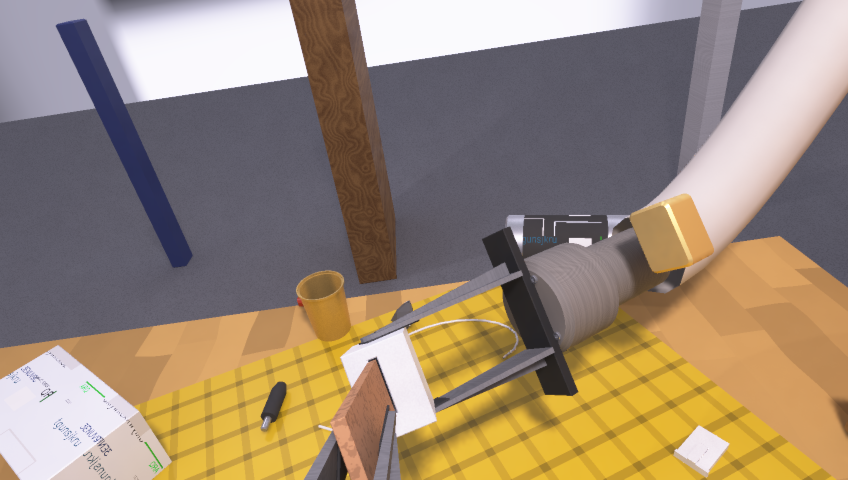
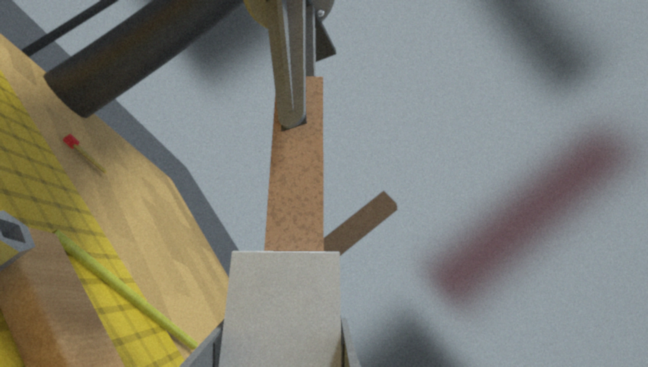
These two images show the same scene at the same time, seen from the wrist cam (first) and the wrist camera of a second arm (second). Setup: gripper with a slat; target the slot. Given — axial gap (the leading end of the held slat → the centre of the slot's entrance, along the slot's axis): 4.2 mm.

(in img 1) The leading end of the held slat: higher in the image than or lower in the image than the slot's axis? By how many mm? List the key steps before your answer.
Tip at [381, 388], slot at [382, 386]
Gap along the axis ≈ 4.2 mm
Pushed straight in, it lands at [382, 386]
Its miss has a component of 0.0 px down in the image
Scale that way ≈ 2.34 px/mm
Offset = 0.0 / 2.34 = 0.0 mm
Final answer: 0.0 mm
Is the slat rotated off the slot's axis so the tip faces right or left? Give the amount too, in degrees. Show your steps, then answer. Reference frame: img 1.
Tip at [381, 388]
50 mm back along its center line: [372, 419]
If it were straight, that would be at [371, 419]
The difference has a component of 1.0 px right
At about 3.04 px/mm, that's 1.0 / 3.04 = 0.3 mm
Its back end leans asin(0.3 / 50) = 0° that way
Final answer: 0 degrees
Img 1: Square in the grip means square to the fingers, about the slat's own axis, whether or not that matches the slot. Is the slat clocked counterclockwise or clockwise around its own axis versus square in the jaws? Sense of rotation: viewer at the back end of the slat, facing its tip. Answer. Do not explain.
Counterclockwise
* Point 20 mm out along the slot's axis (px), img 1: [379, 396]
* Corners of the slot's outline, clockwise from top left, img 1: [367, 360], [376, 357], [397, 412], [388, 416]
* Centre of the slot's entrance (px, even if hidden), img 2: [293, 262]
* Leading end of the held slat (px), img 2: [294, 252]
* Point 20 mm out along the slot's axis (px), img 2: [295, 217]
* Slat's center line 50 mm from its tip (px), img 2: [297, 151]
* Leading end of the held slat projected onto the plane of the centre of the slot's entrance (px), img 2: [293, 262]
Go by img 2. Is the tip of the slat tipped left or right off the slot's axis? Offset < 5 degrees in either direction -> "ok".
ok
